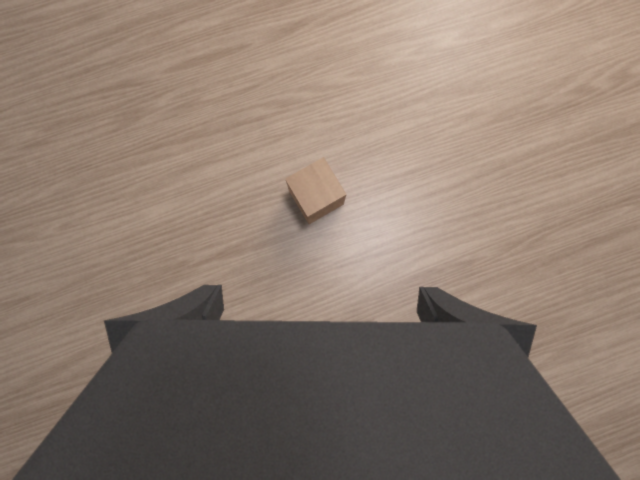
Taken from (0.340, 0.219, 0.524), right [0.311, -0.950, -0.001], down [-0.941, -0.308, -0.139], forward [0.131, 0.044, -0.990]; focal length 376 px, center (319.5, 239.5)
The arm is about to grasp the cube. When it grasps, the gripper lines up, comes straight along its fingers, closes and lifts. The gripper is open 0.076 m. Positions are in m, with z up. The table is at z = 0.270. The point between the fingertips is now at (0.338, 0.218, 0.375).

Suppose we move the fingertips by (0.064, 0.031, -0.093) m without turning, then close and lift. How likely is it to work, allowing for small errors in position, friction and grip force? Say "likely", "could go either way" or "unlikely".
likely

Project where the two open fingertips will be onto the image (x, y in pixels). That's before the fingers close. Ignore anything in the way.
(248, 187) and (363, 188)
